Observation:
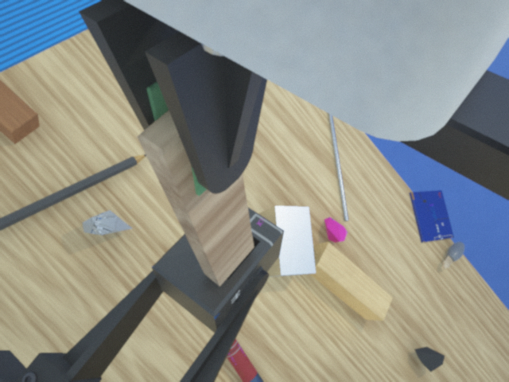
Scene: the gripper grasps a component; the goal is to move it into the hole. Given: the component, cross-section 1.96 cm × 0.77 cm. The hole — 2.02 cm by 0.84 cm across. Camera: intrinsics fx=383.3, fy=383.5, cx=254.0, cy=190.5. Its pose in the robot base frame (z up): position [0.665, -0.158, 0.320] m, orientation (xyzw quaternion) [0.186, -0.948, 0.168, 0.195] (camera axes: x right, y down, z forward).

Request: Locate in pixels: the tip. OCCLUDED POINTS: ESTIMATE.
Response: (229, 260)

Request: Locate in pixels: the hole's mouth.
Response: (236, 254)

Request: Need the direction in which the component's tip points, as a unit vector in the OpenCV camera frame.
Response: [0.06, 0.53, 0.84]

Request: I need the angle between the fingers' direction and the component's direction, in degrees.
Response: 6.1°

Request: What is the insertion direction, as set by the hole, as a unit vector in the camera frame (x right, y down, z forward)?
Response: [-0.03, 0.58, 0.82]

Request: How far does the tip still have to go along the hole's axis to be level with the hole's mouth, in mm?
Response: 1.2 mm

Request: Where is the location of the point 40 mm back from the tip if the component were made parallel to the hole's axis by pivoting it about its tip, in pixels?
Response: (226, 202)

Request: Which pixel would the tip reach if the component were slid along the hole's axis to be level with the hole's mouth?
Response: (229, 262)

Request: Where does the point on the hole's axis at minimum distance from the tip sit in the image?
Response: (236, 252)

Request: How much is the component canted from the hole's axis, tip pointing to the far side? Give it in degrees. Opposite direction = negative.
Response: 2.6

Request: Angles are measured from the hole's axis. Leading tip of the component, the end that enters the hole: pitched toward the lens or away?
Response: Away

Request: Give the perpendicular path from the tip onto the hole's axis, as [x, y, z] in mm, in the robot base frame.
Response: [-1.5, -3.9, -0.1]

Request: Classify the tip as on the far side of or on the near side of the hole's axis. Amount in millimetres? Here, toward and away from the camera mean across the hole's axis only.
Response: near side, 3.3 mm

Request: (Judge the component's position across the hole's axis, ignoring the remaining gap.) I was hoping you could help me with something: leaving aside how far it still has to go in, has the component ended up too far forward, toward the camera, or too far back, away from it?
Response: forward

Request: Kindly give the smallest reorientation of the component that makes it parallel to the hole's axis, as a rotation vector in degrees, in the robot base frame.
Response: [3, -4, -3]

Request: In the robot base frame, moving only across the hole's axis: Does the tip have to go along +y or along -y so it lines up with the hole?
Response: -y

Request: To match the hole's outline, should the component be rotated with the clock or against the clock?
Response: against

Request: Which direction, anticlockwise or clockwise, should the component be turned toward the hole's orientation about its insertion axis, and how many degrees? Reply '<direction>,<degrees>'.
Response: anticlockwise,2.8

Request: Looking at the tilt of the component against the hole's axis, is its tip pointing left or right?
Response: right
